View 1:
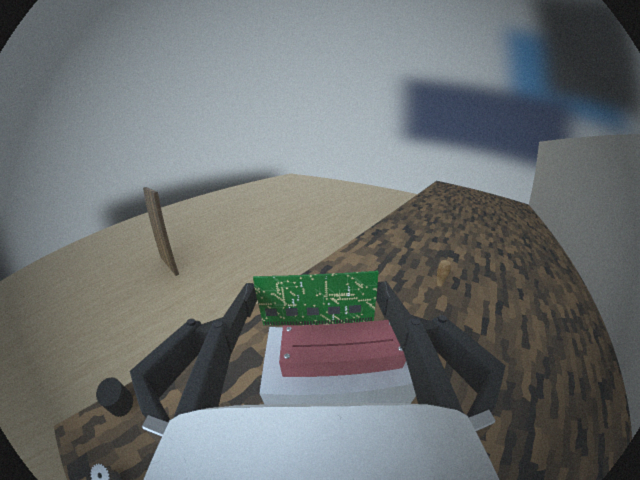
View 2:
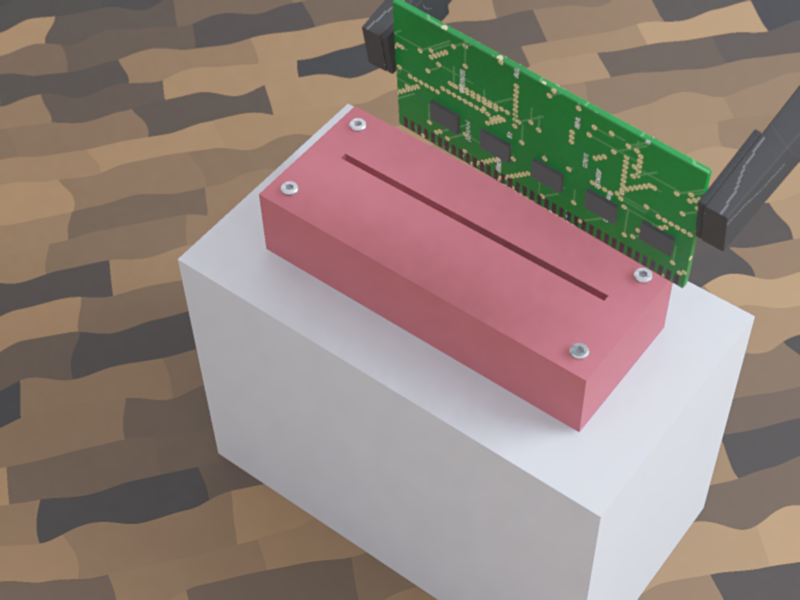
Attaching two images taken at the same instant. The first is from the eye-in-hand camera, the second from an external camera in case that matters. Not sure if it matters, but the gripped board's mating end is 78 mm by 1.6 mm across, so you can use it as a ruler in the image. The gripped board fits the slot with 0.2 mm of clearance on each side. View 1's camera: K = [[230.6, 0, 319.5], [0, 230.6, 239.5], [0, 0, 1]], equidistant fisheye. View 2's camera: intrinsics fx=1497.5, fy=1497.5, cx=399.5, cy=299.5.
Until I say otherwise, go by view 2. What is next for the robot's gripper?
Tilt the gripped board's top 5 degrees away from the viewer, pivoting on its lower end. Shift the gripped board 16 mm to the left and 12 mm away from the viewer. Then guide it straight in.
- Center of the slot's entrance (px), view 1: (344, 344)
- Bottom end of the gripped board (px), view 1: (318, 324)
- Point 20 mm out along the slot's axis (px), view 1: (346, 327)
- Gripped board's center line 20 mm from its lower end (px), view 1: (316, 301)
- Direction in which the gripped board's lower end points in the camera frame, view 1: [0.04, 0.93, 0.36]
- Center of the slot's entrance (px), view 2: (469, 224)
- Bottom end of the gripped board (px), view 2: (537, 201)
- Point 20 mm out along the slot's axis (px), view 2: (470, 166)
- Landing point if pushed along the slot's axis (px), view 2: (532, 264)
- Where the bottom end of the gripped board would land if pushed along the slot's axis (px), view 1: (318, 343)

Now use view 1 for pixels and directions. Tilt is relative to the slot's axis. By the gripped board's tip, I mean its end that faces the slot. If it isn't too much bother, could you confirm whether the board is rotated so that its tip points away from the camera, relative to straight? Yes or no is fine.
No
